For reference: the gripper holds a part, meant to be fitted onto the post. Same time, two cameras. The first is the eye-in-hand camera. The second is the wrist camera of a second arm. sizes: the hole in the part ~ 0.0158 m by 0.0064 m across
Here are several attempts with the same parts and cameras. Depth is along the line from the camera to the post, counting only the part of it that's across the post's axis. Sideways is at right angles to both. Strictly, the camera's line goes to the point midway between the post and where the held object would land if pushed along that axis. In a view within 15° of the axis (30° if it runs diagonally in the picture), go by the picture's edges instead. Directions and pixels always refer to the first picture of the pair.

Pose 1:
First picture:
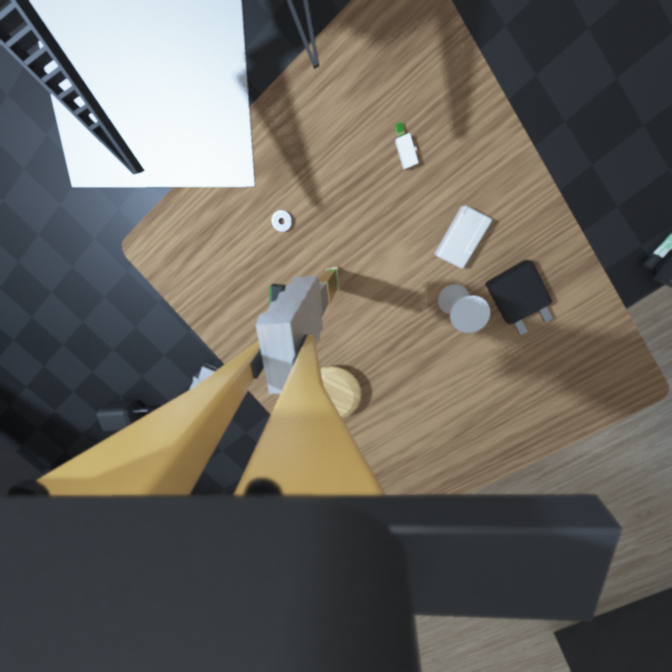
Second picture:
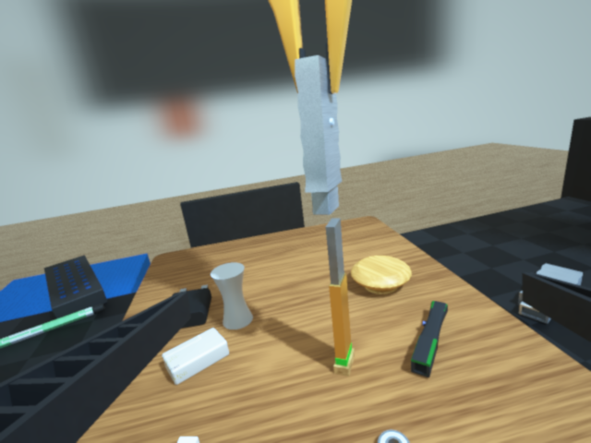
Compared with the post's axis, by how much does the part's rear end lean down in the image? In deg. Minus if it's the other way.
4
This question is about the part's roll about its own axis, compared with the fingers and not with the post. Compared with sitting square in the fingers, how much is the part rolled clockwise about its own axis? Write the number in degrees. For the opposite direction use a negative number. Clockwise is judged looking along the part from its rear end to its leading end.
0
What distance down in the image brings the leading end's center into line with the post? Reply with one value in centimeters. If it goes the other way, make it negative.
0.85
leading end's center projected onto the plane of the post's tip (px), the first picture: (315, 292)

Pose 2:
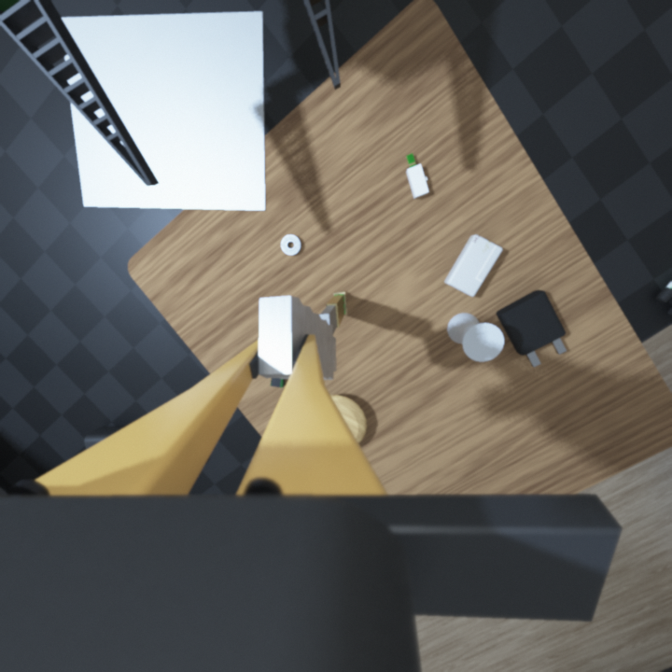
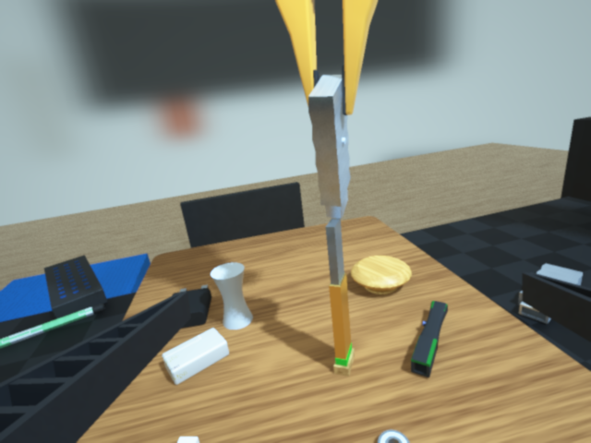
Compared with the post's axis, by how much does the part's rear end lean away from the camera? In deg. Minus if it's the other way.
-16
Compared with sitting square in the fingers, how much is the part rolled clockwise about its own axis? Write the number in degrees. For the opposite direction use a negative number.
1
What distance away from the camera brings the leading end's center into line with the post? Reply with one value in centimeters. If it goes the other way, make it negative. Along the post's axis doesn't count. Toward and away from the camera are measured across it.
-1.25
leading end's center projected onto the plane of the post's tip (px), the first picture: (328, 352)

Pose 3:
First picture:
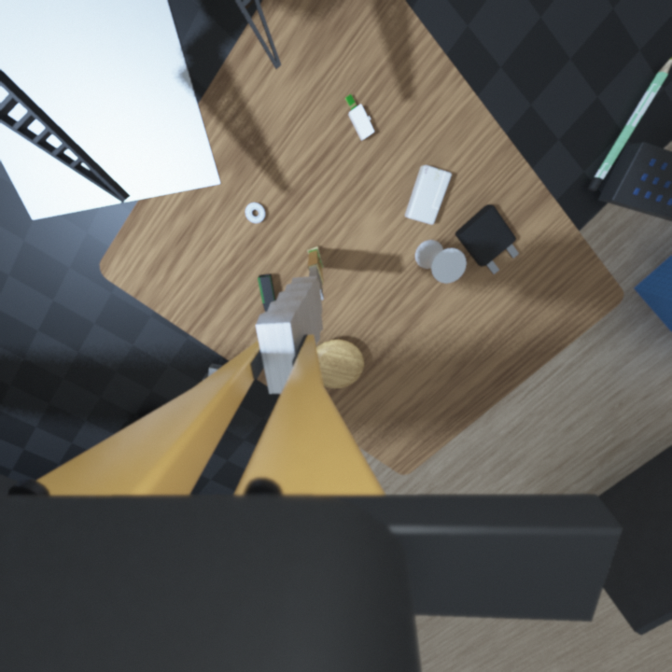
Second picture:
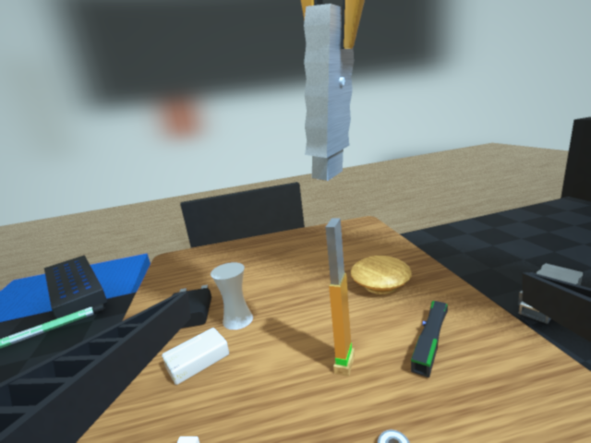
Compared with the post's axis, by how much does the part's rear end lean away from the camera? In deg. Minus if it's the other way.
-1
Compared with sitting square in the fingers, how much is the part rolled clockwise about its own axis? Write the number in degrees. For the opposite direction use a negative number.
0
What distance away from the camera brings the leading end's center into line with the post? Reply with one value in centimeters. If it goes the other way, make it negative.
0.53
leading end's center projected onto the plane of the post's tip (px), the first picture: (312, 282)
